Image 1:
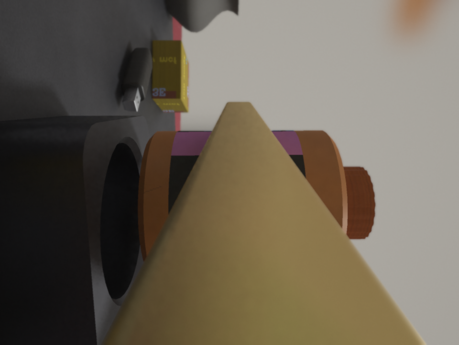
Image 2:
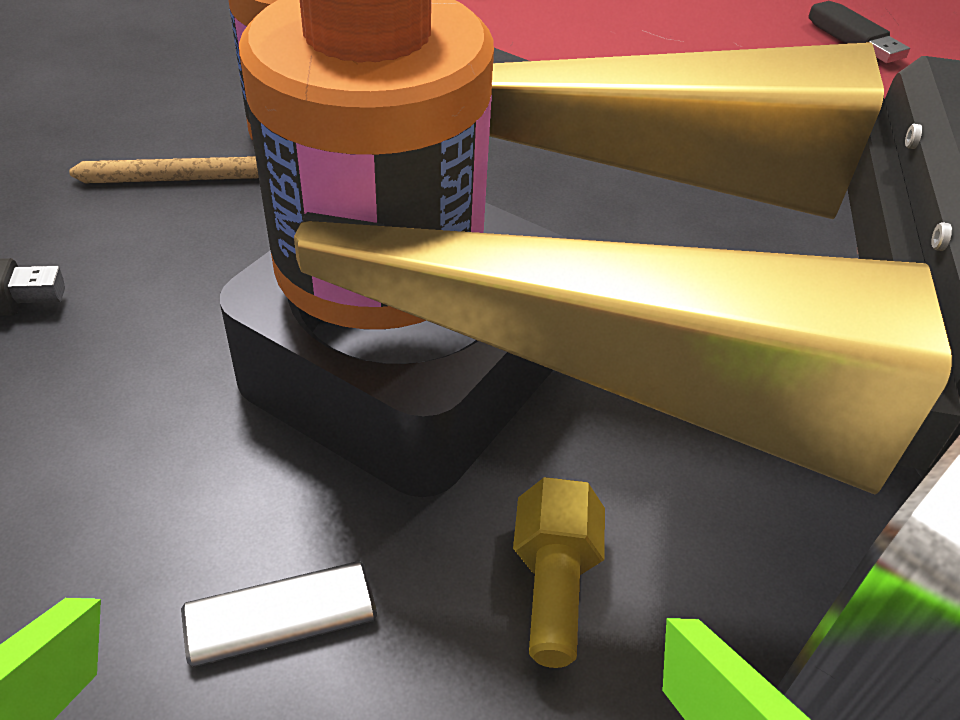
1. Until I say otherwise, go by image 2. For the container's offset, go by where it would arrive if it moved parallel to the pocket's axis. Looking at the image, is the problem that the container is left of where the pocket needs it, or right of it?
It's left of it.

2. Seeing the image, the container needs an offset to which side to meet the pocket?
The right

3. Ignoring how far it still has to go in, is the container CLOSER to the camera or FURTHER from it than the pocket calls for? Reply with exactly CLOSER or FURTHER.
CLOSER

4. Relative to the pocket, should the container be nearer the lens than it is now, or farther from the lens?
Farther

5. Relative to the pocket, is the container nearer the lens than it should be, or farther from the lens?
Nearer
